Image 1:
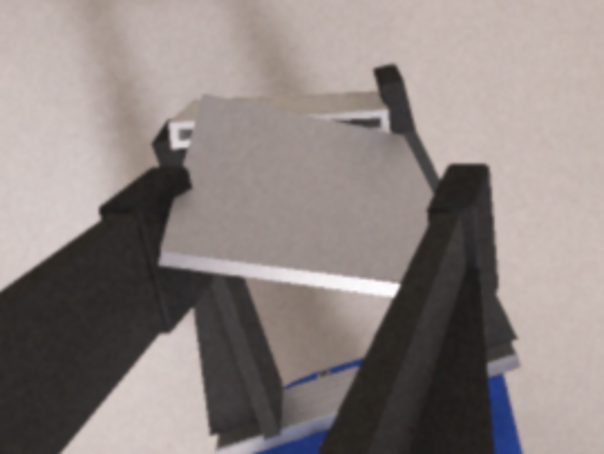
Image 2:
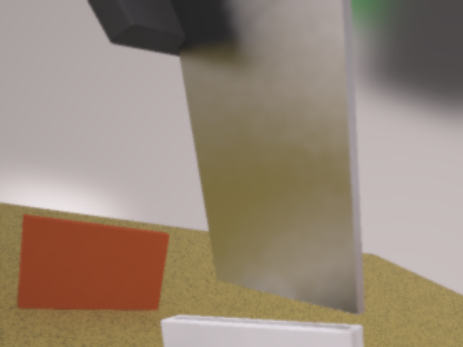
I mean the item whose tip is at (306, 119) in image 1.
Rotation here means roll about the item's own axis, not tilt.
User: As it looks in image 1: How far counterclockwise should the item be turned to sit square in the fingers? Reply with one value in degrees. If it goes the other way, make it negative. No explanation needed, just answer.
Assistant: 22
